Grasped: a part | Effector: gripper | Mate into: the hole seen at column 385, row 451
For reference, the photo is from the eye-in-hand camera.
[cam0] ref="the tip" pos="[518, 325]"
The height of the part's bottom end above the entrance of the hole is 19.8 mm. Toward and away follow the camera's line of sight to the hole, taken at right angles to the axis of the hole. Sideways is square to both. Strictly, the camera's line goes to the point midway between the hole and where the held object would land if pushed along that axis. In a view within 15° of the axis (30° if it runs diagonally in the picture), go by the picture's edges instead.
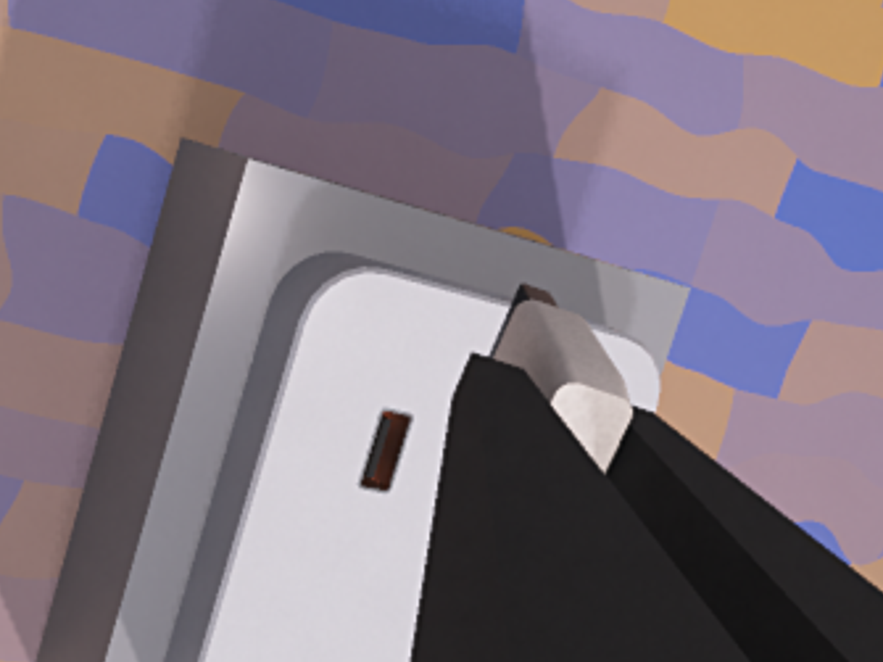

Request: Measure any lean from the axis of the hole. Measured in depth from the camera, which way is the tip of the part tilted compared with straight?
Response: Away from the camera

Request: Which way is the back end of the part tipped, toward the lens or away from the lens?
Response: Toward the lens

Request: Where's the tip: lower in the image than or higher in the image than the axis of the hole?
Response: Higher

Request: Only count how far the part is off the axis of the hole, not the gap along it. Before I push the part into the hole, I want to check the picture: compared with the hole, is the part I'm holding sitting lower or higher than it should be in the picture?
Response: higher

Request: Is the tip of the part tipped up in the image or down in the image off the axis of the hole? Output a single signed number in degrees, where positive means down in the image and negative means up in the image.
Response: -16

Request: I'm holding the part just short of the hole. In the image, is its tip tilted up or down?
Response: Up

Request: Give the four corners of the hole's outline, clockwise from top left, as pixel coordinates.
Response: [383, 409], [411, 416], [388, 491], [359, 486]

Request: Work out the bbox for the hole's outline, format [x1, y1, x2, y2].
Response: [359, 409, 411, 491]

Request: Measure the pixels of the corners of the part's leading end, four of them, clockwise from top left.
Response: [520, 281], [550, 291], [516, 368], [486, 358]

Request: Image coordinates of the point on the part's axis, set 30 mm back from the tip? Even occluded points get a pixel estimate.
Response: [561, 412]

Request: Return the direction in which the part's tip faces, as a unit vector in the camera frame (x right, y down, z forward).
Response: [0.01, -0.35, 0.93]

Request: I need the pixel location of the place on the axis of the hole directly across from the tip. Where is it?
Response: [441, 494]

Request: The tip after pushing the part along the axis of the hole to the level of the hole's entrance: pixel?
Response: [455, 297]
